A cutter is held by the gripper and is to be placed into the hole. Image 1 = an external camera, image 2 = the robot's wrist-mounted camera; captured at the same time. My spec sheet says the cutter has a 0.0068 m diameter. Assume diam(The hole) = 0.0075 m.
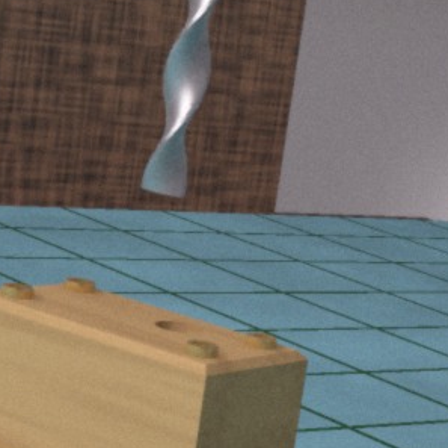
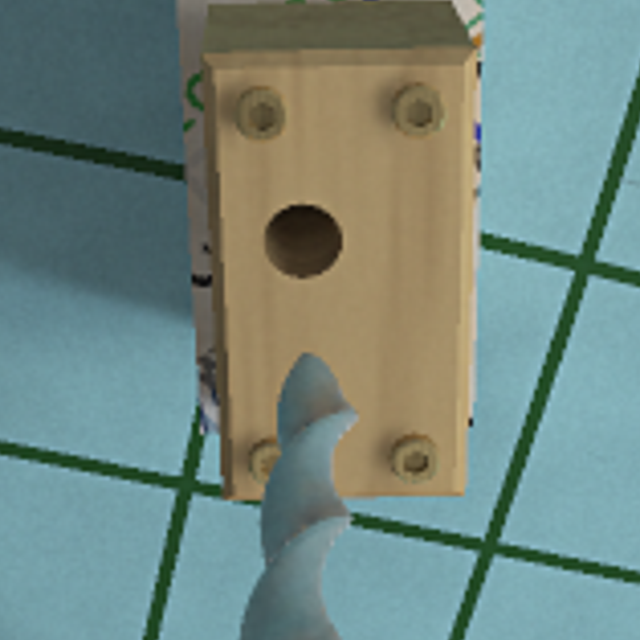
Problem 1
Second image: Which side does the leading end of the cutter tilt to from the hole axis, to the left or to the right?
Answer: right
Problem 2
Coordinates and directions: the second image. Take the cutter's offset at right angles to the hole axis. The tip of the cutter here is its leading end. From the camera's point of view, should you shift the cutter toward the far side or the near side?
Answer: The near side
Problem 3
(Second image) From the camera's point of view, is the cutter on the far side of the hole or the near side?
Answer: The far side
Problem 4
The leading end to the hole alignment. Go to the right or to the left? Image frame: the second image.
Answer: left
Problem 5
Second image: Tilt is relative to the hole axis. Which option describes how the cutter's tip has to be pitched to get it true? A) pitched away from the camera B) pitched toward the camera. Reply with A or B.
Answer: B
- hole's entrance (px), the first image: [179, 327]
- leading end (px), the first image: [162, 192]
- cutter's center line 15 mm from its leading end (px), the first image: [182, 94]
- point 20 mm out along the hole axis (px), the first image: [197, 197]
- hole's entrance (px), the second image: [302, 241]
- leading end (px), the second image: [320, 386]
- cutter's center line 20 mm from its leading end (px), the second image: [308, 497]
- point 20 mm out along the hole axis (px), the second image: [307, 325]
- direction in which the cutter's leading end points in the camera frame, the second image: [0.09, -0.49, 0.87]
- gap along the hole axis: 19.5 mm
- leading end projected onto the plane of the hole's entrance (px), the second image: [315, 297]
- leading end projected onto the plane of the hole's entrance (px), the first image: [145, 318]
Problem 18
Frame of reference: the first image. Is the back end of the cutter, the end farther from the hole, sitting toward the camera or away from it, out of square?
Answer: Away from it
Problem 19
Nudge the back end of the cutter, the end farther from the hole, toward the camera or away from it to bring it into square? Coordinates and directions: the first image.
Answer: Toward the camera
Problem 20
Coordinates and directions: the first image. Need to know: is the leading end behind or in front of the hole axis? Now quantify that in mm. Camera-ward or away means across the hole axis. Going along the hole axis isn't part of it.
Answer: 2.7 mm behind
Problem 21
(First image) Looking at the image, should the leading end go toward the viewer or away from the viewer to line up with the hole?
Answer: toward
